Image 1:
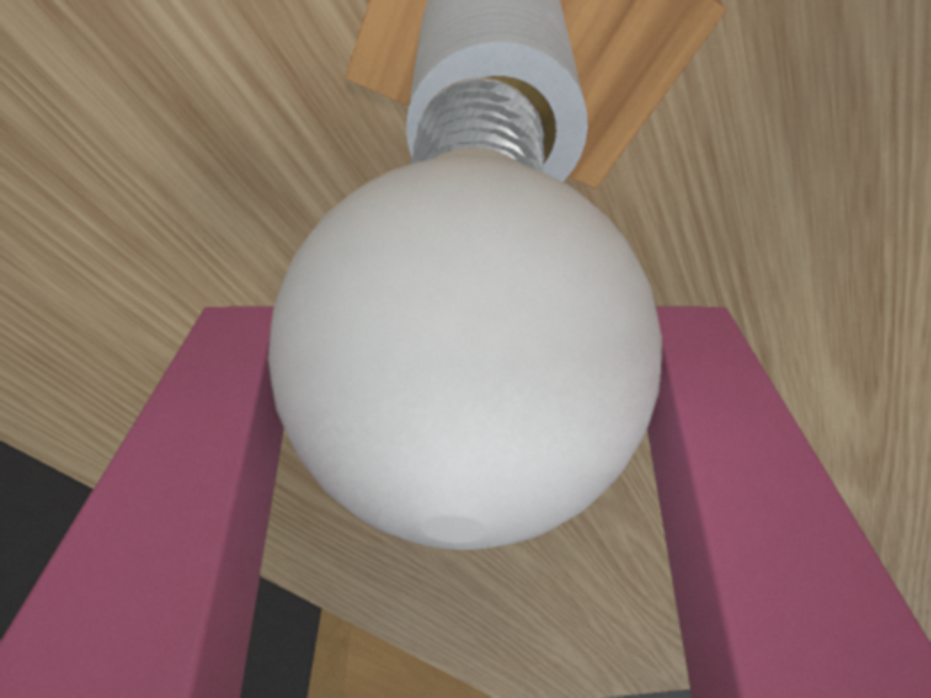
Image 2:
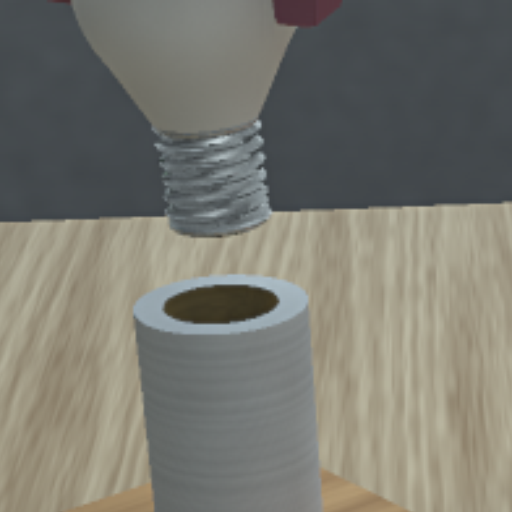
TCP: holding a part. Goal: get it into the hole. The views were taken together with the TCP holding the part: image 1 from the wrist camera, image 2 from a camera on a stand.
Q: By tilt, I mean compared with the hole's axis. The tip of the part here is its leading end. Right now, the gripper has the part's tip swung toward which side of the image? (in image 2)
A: Right
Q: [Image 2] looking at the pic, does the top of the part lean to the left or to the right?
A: left
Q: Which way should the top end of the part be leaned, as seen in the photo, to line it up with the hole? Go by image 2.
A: Right
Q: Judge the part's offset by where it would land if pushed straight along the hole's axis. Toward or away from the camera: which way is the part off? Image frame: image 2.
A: Away from the camera
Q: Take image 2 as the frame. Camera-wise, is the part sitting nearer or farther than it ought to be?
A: farther
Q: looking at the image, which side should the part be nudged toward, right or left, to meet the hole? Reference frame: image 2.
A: left
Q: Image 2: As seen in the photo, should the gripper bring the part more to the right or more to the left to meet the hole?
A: It should bring it more to the left.
